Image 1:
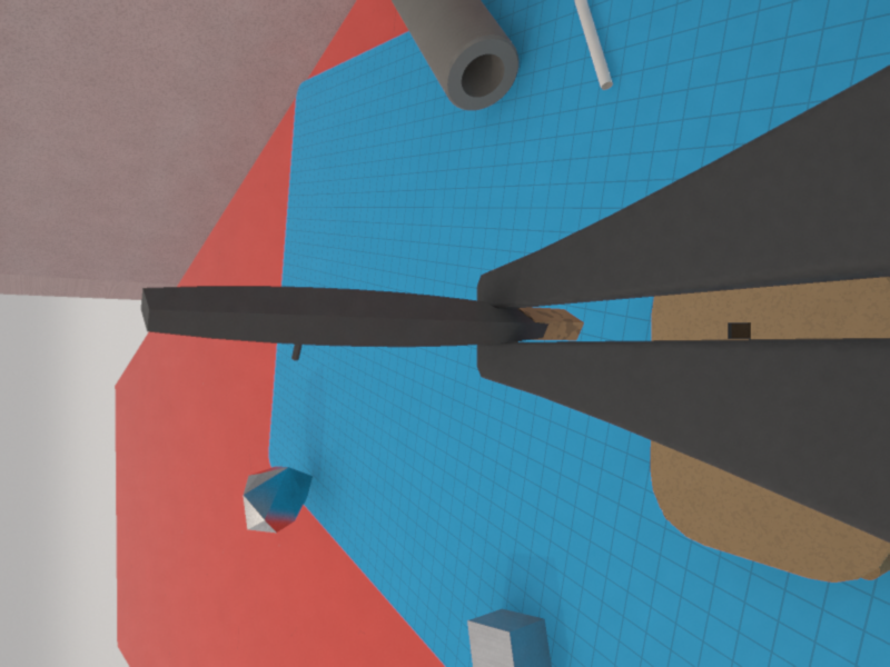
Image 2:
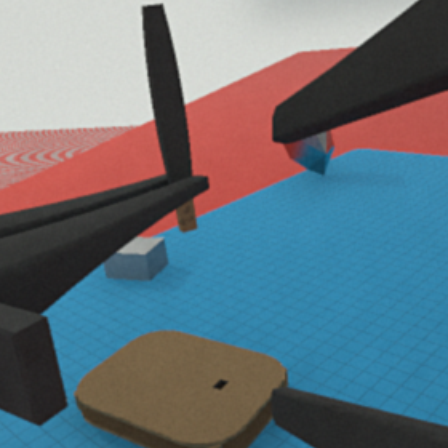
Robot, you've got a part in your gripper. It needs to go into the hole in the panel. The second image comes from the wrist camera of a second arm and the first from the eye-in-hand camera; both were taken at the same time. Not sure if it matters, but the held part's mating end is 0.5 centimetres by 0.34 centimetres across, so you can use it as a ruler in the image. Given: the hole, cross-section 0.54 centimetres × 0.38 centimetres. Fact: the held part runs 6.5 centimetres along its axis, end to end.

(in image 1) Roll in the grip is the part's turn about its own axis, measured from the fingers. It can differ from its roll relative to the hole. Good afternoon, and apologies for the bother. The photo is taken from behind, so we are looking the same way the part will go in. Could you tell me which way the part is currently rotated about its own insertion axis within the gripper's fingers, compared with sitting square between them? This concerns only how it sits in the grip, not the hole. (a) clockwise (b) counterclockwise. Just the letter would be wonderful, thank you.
a
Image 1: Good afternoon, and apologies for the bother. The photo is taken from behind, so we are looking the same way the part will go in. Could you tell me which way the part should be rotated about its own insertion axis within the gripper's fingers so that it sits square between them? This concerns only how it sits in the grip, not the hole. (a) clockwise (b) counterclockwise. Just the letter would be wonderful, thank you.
b
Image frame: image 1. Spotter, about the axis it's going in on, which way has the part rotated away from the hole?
Clockwise
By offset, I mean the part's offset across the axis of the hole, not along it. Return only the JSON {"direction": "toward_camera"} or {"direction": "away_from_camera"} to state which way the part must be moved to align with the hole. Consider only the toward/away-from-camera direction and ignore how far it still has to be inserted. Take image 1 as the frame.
{"direction": "away_from_camera"}
